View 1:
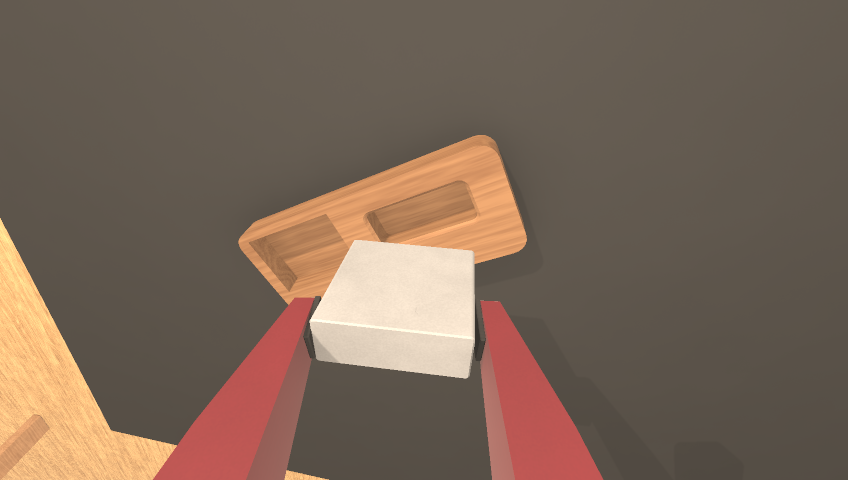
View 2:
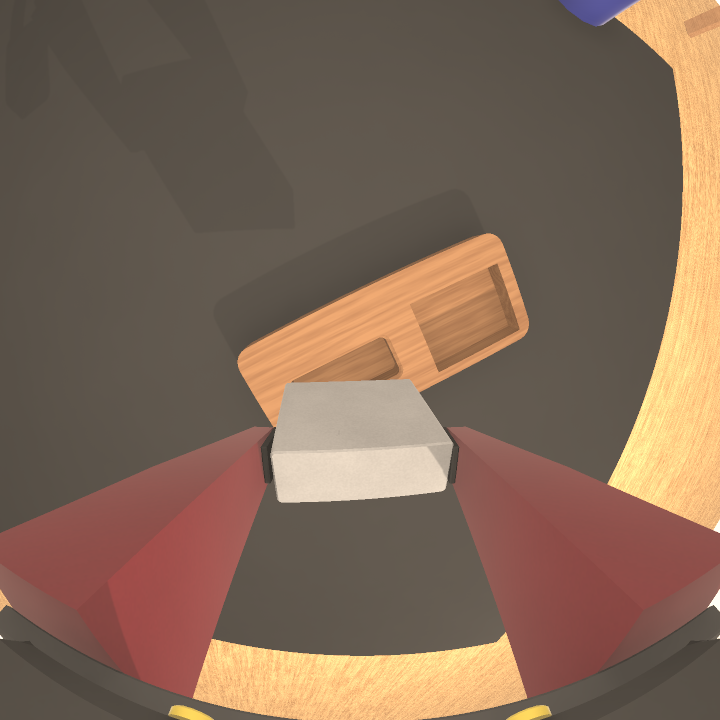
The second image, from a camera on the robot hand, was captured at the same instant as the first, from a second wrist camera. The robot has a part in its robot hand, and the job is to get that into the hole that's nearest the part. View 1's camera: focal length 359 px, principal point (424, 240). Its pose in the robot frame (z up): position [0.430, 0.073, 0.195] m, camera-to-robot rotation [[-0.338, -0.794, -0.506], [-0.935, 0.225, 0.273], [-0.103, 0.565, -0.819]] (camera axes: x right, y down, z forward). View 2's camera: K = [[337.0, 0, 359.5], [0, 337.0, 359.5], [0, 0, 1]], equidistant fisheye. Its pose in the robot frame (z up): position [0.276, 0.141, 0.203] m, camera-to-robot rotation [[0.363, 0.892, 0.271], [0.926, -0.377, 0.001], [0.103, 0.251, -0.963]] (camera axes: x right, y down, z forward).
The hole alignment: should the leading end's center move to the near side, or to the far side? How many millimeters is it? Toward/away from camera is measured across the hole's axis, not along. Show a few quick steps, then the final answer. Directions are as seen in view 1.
View 1: leading end at (412, 262), hole at (420, 218)
View 2: leading end at (349, 401), hole at (345, 378)
Let g be the gap along the axis, d the offset away from view 1's camera, and s the offset to the right in view 1
s ≈ 0.9 mm
In view 1 it looks 22.2 mm out along the axis: 0.53 g + 0.85 d = 22.2
In view 2 it looks 10.9 mm out along the axis: 0.31 g - 0.9 d - 0.31 s = 10.9
Solving: g = 39.8 mm, d = 1.3 mm
Answer: 1.3 mm to the near side
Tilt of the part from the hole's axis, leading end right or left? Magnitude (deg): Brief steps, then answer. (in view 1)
Leading end at (412, 262)
50 mm back along its center line: (393, 337)
If it were straight, that would be at (395, 344)
The difference has a component of 3.3 px left
At about 2.66 px/mm, that's 3.3 / 2.66 = 1.2 mm
Its back end leans asin(1.2 / 50) = 1° that way, so its leading end points right
Answer: 1 deg right
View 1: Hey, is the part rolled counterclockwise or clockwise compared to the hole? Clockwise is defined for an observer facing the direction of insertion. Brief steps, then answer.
Across its leading end, its midline runs from (356, 257) to (471, 268)
Matched to the hole, that would run from (362, 277) to (467, 246)
So it's rolled about 26° clockwise
Answer: Clockwise
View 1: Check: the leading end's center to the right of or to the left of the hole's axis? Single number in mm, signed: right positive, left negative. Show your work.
Leading end at (412, 262), hole at (420, 218)
Gap along the axis ≈ 40.1 mm
Pushed straight in, it lands at (421, 220)
Its miss has a component of 1.5 px right
Scale that way ≈ 1.72 px/mm
Offset = 1.5 / 1.72 = 0.9 mm
Answer: 0.9
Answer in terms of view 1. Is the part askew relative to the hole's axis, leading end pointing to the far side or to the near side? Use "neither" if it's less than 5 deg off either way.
neither
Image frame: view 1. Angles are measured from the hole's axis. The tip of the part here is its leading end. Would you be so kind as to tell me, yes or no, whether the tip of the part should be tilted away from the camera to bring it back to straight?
No
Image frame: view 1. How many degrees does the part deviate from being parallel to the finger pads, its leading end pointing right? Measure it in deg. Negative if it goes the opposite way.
7
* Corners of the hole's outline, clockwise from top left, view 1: (364, 216), (463, 181), (478, 219), (383, 249)
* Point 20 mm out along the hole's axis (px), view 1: (416, 237)
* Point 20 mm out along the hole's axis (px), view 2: (347, 390)
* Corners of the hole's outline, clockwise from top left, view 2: (288, 383), (384, 335), (401, 373), (308, 418)
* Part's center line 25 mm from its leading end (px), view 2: (354, 428)
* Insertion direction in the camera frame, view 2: [-0.10, -0.25, 0.96]
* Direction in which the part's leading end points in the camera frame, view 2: [-0.12, -0.32, 0.94]
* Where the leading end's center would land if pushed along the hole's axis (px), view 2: (344, 376)
